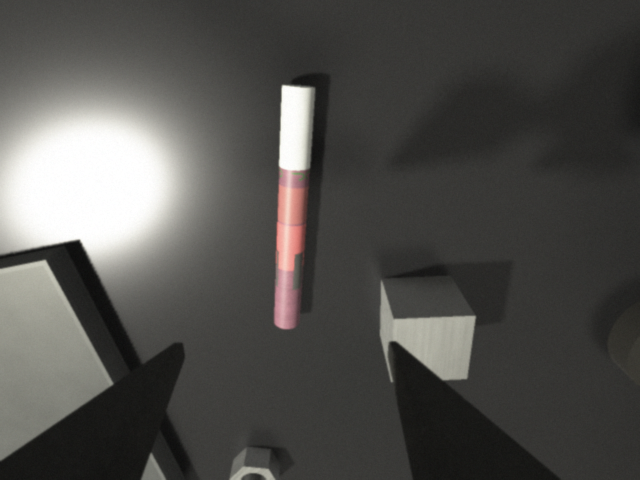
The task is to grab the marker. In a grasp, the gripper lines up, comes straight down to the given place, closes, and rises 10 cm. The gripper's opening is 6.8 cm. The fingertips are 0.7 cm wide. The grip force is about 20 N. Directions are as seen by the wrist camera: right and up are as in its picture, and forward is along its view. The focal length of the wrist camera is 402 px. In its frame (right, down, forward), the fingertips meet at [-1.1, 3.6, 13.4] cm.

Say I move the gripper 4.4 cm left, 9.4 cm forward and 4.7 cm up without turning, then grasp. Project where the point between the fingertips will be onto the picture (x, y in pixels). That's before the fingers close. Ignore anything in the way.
[221, 221]

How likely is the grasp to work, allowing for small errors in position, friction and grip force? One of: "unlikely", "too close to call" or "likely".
unlikely
